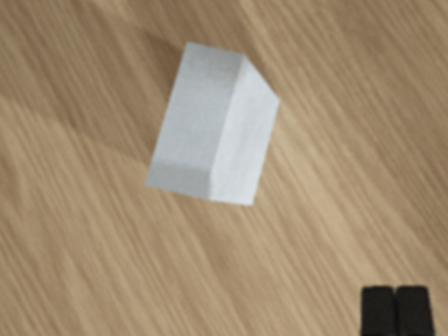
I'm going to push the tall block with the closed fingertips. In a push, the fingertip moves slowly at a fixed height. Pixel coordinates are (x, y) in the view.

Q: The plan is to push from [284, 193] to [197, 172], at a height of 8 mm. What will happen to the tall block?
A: It slides, and turns clockwise by about 55° (seen from above).

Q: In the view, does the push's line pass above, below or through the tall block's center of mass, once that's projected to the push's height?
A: Below it

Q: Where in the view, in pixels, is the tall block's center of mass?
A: [224, 135]

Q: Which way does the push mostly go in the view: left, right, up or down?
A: left
